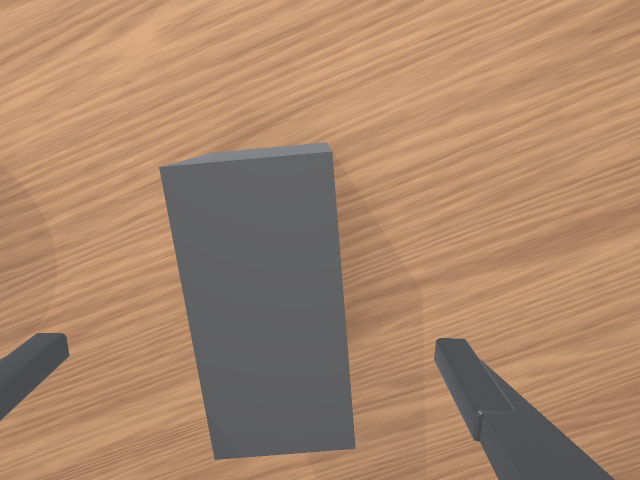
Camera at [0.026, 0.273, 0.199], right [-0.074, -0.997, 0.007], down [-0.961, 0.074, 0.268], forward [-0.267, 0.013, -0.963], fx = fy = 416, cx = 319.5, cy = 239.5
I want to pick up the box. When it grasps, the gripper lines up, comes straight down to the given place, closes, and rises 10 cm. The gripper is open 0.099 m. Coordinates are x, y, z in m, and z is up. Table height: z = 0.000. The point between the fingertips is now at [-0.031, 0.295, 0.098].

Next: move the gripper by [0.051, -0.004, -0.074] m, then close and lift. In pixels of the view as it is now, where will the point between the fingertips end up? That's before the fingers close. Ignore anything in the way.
[275, 142]

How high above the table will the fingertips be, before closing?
0.024 m

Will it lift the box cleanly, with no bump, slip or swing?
No.

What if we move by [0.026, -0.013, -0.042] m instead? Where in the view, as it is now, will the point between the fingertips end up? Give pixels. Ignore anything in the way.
[297, 217]

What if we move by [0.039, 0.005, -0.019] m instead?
[229, 194]

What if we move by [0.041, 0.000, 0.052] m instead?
[151, 265]

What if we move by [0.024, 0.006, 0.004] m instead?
[214, 271]
